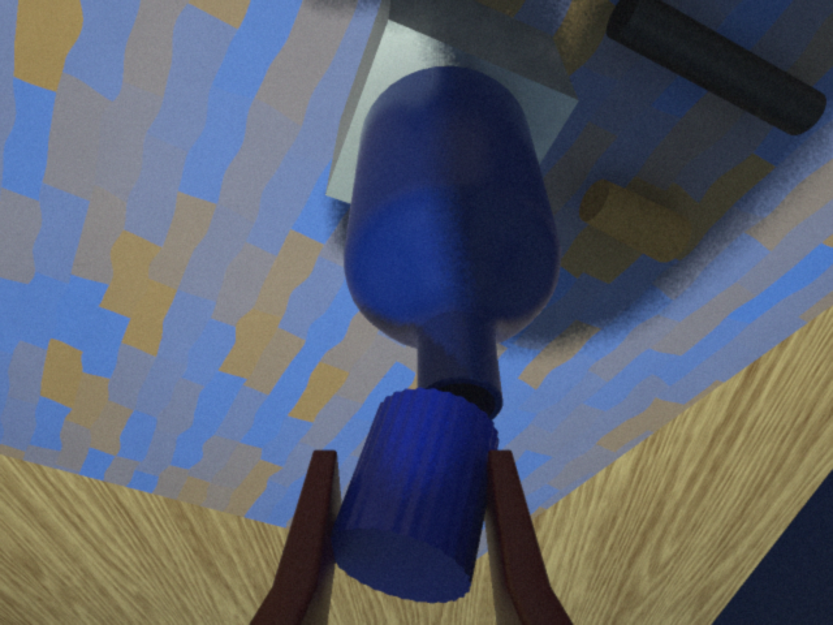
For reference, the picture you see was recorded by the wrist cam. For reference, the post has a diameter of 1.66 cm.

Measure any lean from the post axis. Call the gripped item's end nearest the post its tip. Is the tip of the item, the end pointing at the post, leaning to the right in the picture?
Yes
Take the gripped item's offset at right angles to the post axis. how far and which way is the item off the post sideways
4.6 mm left
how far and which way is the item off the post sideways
4.6 mm left
